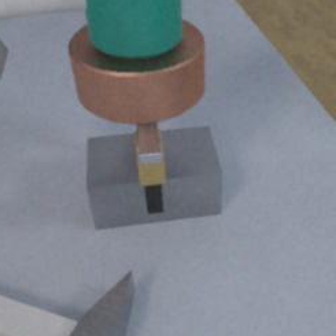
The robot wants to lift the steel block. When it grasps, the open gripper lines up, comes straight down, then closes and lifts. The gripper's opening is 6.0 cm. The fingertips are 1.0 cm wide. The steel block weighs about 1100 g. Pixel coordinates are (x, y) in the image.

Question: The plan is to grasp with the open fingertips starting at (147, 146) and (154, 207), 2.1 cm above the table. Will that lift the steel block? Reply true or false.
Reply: true
